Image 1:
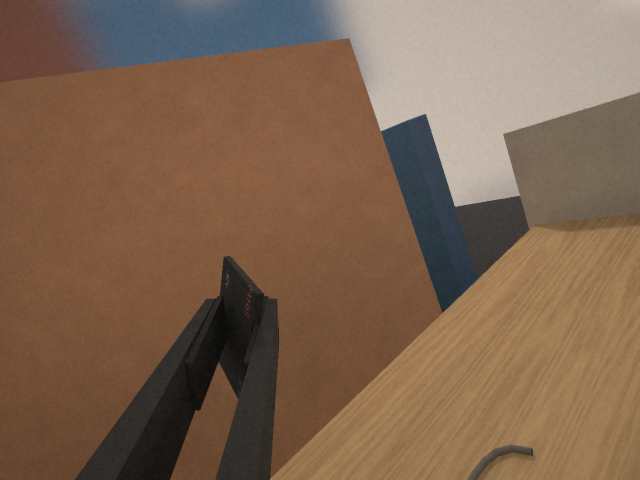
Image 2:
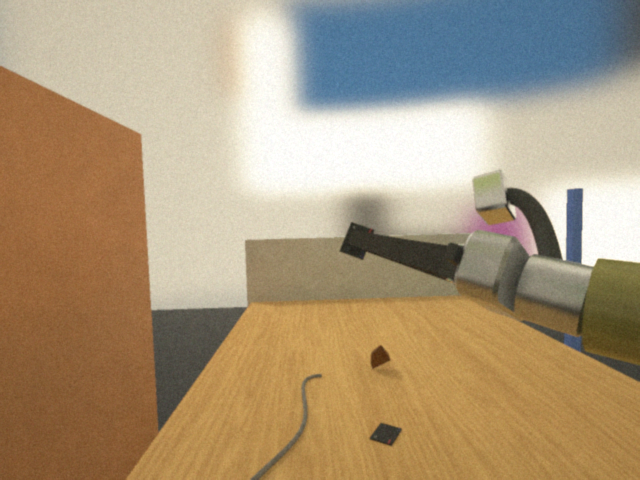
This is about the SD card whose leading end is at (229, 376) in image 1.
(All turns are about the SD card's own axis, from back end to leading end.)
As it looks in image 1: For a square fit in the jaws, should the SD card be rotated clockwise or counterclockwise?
clockwise

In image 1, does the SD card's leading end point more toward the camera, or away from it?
away

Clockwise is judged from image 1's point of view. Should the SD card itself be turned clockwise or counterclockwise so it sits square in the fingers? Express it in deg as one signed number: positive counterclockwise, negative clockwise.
-31.9
